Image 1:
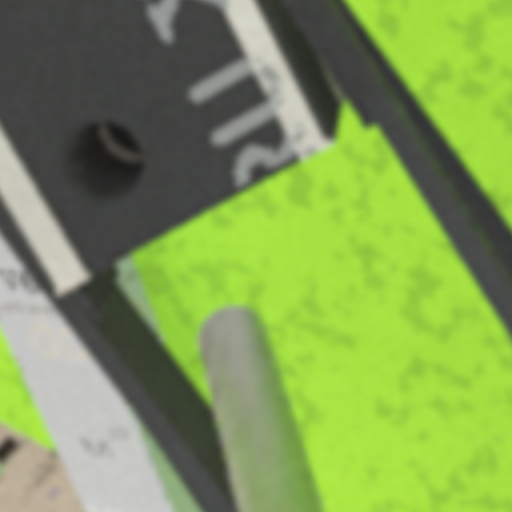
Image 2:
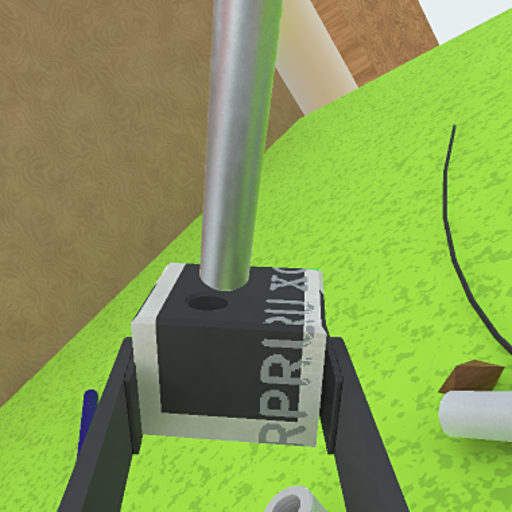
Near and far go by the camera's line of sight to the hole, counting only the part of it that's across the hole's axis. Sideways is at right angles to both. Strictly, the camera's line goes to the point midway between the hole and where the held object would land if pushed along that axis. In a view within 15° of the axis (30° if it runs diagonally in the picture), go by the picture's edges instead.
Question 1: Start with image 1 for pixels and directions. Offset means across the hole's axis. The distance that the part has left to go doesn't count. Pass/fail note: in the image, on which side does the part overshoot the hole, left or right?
Right
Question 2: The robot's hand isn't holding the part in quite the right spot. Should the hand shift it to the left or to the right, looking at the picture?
It should shift it to the left.
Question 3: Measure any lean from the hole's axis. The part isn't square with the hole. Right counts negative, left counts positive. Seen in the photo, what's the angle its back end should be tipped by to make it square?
15°
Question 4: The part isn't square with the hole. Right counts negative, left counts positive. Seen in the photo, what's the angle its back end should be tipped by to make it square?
15°
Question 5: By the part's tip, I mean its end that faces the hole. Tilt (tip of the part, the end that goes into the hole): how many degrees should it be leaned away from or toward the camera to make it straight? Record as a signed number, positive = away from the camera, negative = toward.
3°
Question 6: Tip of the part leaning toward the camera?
Yes
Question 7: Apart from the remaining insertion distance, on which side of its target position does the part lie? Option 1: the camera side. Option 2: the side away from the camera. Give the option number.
2
